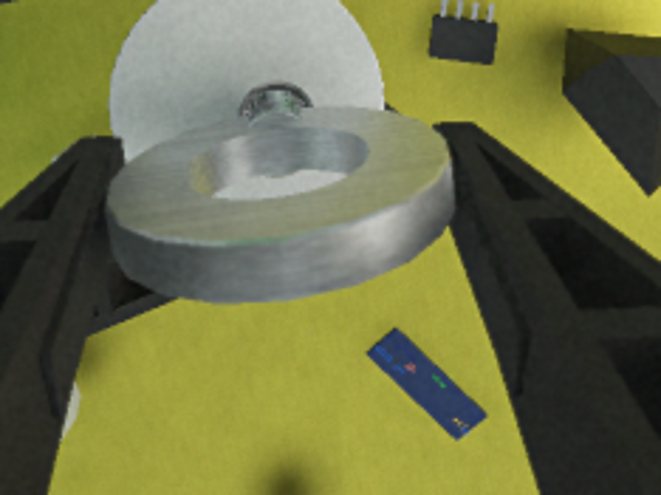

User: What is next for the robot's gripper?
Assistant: It's lined up and straight, so guide it straight in.
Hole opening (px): (276, 118)
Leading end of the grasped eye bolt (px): (276, 119)
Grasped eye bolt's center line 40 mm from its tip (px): (282, 245)
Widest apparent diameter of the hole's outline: 68 px
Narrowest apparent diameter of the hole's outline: 66 px
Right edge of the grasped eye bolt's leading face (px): (307, 118)
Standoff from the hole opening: 0.5 mm
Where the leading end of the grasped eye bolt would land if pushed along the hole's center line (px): (276, 118)
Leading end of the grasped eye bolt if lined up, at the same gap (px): (276, 119)
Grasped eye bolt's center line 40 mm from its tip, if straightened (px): (281, 242)
